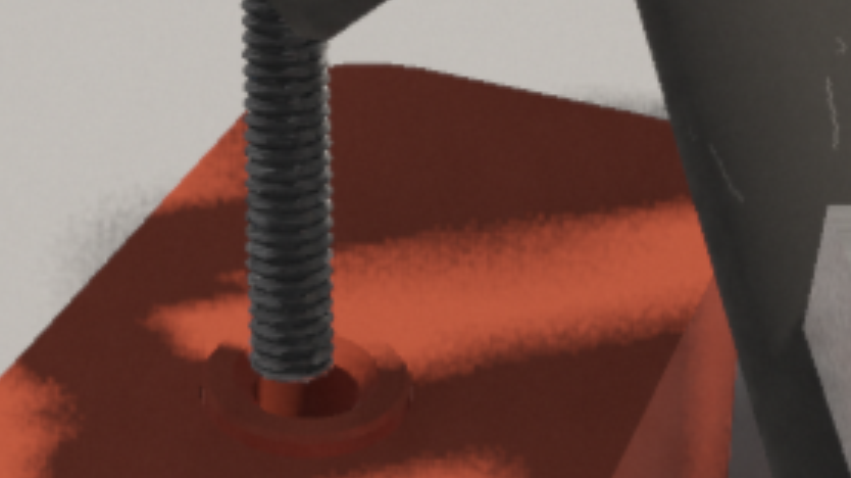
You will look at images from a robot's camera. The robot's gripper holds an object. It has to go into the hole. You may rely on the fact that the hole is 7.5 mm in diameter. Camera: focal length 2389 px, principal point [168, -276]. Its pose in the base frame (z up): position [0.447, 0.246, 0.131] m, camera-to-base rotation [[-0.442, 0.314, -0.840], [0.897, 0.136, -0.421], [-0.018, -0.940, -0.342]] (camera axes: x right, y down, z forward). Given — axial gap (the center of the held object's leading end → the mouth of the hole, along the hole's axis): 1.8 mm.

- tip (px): [292, 365]
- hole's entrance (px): [306, 373]
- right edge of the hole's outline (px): [359, 374]
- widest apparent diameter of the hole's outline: 107 px
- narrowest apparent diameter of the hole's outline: 64 px
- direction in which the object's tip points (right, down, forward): [0.03, 0.98, 0.21]
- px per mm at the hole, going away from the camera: 8.5
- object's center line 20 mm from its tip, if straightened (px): [292, 109]
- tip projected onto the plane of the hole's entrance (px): [292, 386]
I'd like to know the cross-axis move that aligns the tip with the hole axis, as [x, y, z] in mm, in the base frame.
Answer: [-1.8, 0.3, 0.0]
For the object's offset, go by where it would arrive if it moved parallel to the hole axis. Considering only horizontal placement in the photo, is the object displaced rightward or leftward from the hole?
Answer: It's displaced leftward.
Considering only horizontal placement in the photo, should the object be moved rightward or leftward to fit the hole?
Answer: It should be moved rightward.
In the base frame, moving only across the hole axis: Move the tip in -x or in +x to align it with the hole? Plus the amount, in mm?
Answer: -x, 1.8 mm
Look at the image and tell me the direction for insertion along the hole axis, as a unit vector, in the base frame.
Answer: [0.00, 0.00, -1.00]
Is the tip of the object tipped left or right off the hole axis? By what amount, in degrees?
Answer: right, 1°
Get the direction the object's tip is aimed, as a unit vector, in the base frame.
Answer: [0.12, 0.07, -0.99]
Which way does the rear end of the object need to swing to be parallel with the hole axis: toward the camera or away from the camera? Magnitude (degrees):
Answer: toward, 8°
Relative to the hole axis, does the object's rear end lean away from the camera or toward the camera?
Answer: away
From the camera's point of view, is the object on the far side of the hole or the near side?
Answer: The near side
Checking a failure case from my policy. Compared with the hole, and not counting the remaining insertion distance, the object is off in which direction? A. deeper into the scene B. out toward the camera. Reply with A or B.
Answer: B
